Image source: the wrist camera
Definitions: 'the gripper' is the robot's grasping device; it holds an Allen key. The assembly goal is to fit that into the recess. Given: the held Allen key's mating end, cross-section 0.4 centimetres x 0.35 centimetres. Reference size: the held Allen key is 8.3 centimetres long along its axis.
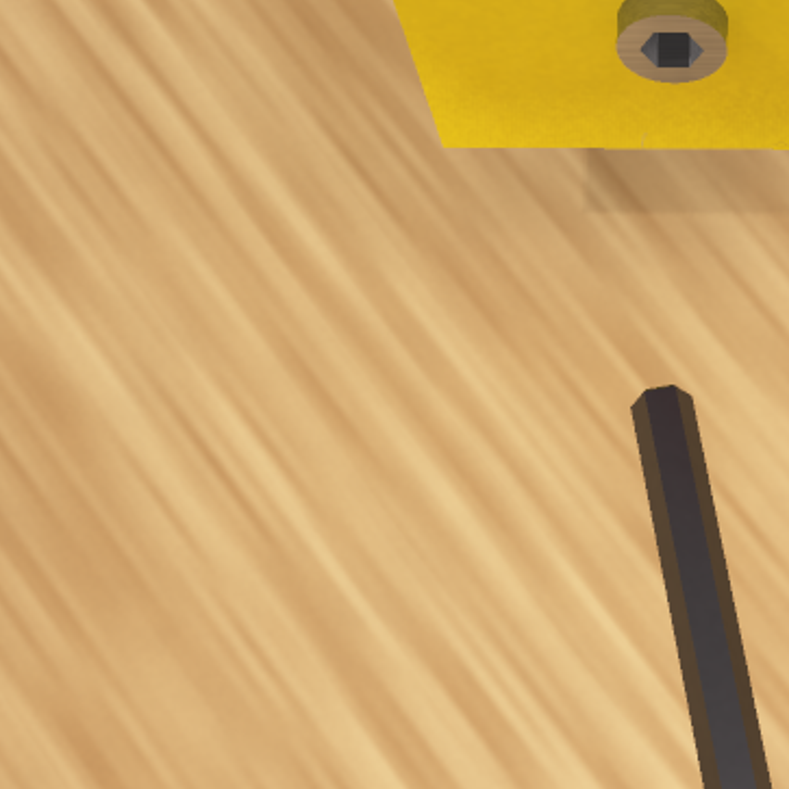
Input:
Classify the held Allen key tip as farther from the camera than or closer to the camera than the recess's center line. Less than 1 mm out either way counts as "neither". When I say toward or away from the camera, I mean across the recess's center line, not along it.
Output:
neither
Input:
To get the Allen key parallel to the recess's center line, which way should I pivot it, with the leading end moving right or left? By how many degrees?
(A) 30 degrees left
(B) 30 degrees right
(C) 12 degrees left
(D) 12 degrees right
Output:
D
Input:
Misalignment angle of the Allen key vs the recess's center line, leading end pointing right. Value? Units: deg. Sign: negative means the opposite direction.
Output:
-12
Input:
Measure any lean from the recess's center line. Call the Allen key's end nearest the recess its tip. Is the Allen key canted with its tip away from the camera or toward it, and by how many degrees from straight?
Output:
Tip away from the camera, 5°
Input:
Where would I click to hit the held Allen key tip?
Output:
[660, 398]
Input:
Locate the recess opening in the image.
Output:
[671, 50]
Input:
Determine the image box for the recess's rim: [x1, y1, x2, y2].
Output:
[641, 32, 702, 67]
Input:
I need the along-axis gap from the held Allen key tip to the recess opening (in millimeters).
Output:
25.0 mm
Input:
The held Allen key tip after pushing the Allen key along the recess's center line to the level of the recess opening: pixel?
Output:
[671, 50]
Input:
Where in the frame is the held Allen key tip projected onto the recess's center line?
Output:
[661, 398]
